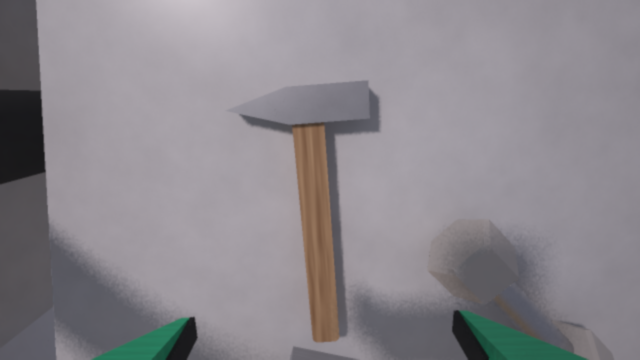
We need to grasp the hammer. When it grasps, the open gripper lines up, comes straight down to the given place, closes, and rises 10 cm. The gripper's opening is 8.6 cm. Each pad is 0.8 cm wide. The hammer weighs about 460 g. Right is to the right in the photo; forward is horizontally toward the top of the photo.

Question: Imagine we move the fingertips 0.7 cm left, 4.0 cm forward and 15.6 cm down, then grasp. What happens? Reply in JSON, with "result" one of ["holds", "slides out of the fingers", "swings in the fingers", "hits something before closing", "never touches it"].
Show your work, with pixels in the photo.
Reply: Open fingertips: (256, 143) and (368, 140)
Their height above the table: 0.7 cm
Way in: clear.
The fingers overlap it by 1.2 cm from their tips.
Width at the pads: 2.3 cm
Once gripped, the pads press on it head-on.
Weight: about 460 g
Center of mass: (312, 120), 1.7 cm horizontally from the middle of where it's gripped
The pads can hold that.
Answer: {"result": "holds"}

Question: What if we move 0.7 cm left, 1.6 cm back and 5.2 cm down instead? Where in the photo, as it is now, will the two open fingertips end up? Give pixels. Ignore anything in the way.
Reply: (223, 284) and (393, 279)
